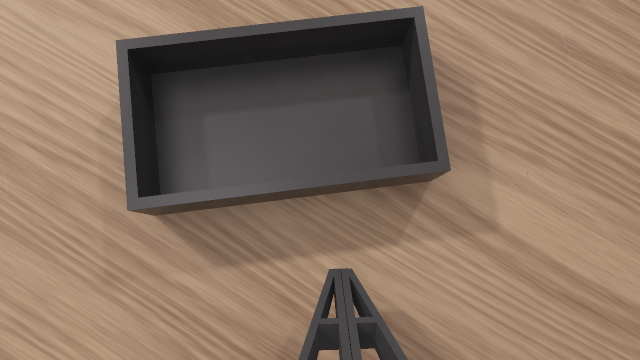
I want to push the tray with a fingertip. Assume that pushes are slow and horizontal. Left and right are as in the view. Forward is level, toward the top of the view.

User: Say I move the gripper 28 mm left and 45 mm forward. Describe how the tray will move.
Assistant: It slides, and turns clockwise by about 10° (seen from above).

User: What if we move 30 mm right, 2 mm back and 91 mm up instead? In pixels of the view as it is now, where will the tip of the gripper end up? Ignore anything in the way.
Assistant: (558, 329)

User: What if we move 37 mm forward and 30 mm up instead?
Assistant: (345, 159)
